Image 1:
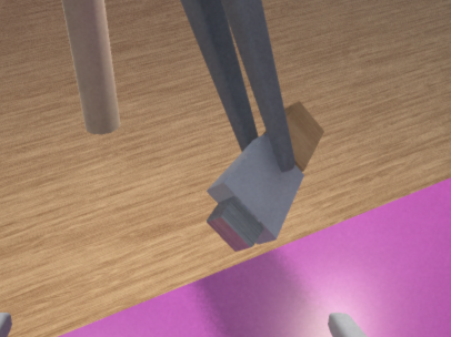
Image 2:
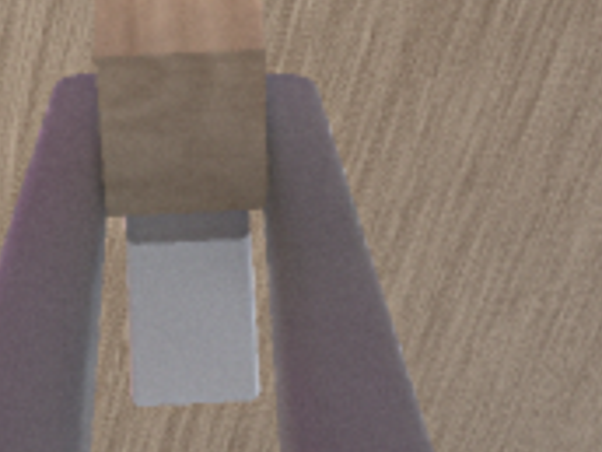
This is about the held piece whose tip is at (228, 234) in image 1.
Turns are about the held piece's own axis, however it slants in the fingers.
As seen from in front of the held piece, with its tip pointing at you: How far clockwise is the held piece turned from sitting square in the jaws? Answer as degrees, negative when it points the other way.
3
